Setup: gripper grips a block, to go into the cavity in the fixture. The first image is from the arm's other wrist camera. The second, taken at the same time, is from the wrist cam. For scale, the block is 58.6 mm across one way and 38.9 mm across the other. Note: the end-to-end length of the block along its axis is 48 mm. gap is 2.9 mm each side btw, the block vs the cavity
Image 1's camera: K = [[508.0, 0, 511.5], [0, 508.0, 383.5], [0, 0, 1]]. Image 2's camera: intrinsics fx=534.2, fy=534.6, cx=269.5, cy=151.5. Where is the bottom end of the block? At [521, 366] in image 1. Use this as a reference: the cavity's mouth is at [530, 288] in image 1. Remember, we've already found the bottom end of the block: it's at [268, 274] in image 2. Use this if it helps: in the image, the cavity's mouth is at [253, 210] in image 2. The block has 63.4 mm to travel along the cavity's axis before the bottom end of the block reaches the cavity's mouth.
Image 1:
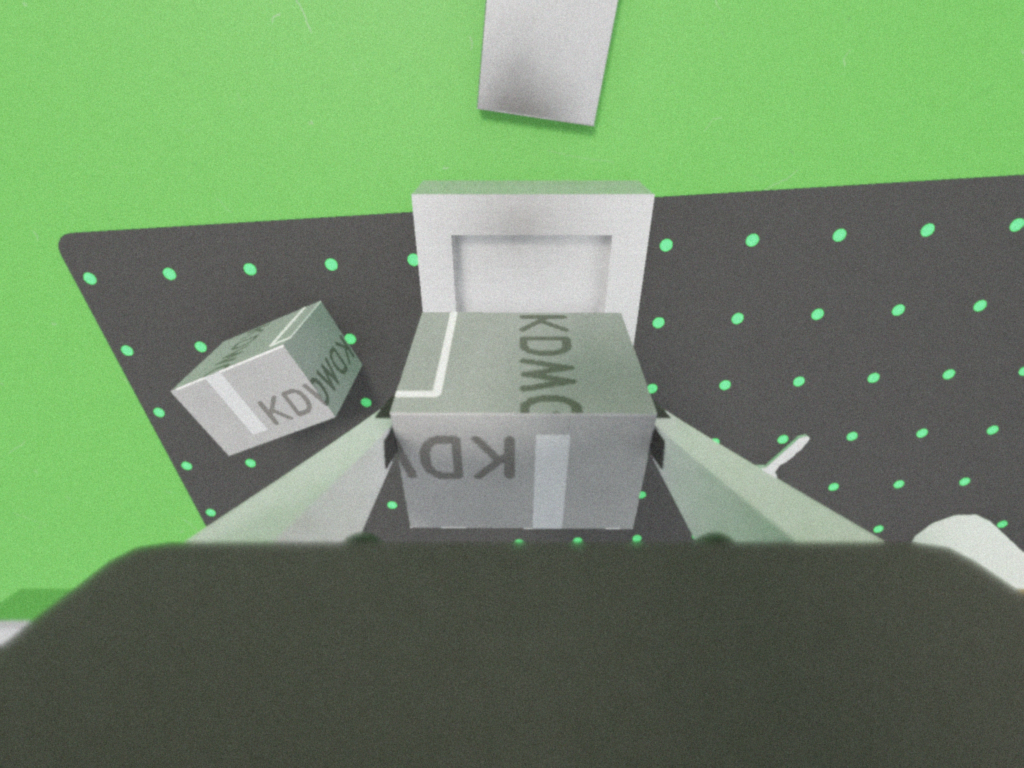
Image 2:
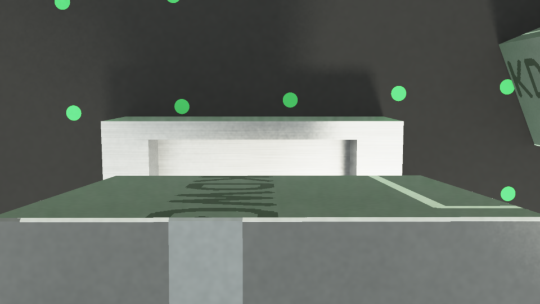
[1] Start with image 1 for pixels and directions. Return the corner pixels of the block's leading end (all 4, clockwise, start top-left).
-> [422, 311], [621, 312], [606, 414], [434, 413]

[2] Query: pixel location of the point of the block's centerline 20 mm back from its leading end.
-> [521, 405]

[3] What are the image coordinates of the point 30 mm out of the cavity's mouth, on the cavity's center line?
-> [533, 317]

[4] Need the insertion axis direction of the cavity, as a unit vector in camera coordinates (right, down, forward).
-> [0.00, -0.53, 0.85]

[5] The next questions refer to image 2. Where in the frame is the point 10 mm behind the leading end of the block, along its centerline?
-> [268, 290]

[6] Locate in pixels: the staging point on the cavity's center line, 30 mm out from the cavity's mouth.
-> [249, 237]

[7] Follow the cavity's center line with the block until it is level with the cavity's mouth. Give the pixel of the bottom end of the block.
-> [268, 204]

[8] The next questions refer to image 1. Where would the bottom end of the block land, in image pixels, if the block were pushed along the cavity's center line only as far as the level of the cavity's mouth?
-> [519, 292]

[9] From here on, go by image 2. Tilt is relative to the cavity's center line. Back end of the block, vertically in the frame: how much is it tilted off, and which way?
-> 4°, up

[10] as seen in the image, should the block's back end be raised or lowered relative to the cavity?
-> it should be lowered.

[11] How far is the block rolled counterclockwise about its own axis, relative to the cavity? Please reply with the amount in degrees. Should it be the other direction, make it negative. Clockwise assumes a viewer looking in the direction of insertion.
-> 0
